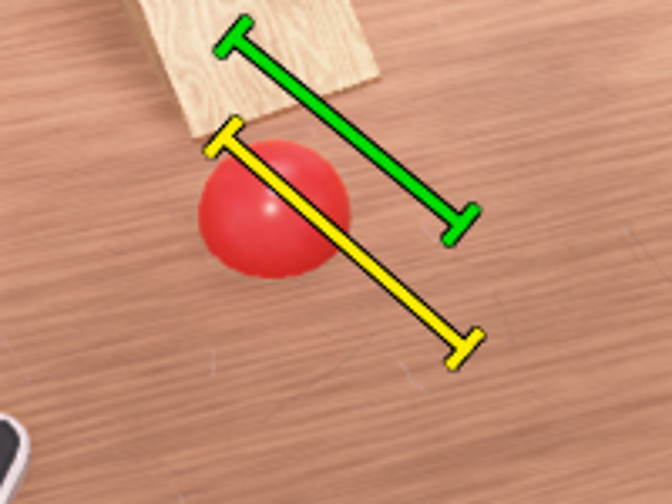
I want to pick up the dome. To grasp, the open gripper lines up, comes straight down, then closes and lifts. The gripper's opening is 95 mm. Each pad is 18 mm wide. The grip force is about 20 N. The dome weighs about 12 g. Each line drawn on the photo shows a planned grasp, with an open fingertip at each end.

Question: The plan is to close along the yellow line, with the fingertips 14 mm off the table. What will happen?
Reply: It slips out of the fingers as they lift.
